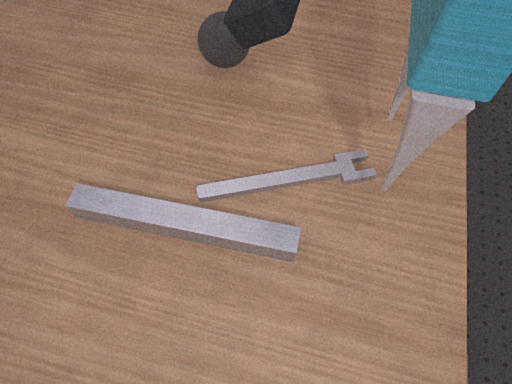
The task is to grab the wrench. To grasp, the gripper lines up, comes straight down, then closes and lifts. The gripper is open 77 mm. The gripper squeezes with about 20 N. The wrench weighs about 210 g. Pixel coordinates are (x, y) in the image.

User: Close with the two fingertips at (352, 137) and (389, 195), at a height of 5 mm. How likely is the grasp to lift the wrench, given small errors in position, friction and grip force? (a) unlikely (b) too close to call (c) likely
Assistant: b
